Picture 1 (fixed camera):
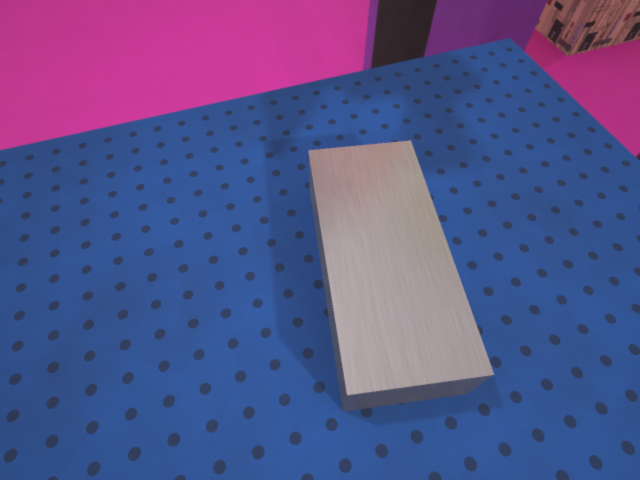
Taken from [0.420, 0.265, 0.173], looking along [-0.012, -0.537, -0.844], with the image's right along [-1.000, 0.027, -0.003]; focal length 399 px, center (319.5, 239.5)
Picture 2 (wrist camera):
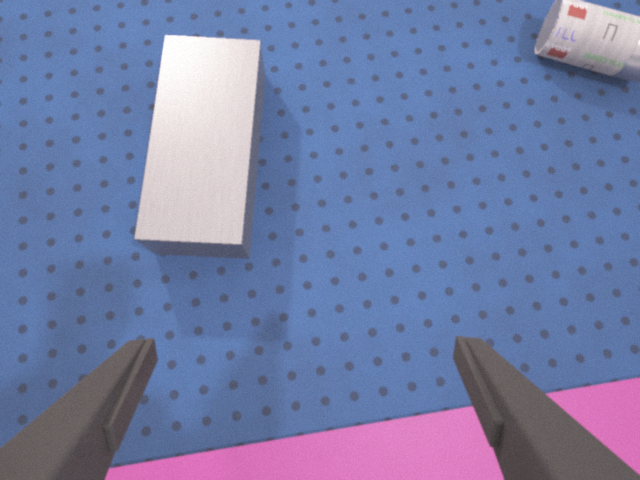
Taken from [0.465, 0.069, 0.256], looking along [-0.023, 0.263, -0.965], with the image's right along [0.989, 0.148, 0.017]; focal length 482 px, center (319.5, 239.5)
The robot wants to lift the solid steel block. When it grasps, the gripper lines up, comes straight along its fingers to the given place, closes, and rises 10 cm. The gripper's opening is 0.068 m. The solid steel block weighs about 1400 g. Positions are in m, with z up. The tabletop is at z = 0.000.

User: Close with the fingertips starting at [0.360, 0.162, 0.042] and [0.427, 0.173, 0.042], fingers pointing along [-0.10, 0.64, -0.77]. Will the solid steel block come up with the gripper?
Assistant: No
